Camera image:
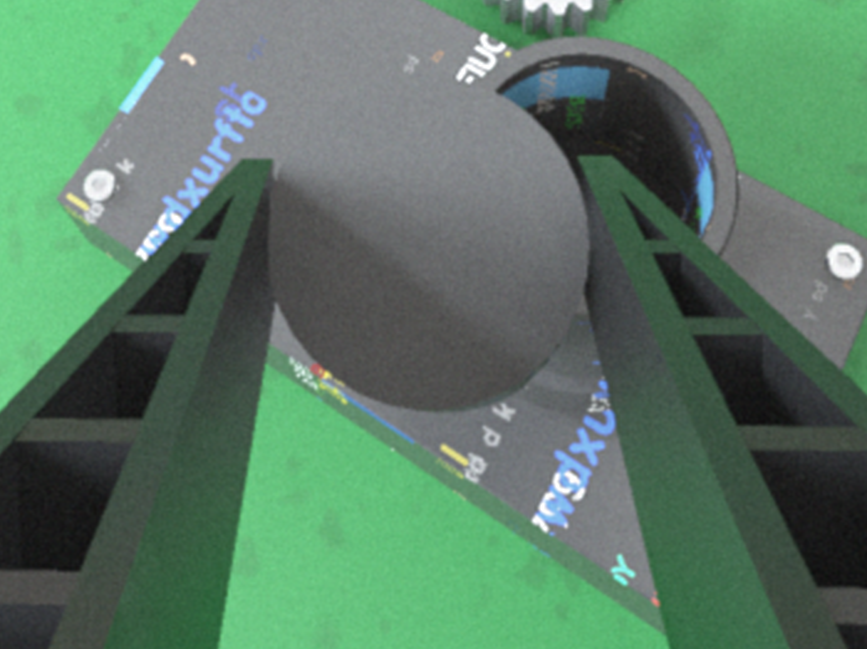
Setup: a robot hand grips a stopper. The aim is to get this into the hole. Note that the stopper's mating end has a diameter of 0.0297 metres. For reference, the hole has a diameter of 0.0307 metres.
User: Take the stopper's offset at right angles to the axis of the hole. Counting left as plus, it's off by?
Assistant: 15.3 mm
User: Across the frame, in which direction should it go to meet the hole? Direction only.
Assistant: right
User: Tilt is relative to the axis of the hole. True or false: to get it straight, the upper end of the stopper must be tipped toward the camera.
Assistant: False
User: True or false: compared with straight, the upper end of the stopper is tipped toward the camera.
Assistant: True
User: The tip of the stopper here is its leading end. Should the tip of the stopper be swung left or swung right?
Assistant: It should be swung left.
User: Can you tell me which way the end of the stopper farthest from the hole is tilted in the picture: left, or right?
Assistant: Left
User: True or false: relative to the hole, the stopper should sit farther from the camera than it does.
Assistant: True
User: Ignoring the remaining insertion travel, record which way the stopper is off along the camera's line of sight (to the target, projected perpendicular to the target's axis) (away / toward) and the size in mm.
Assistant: Toward, 18.2 mm
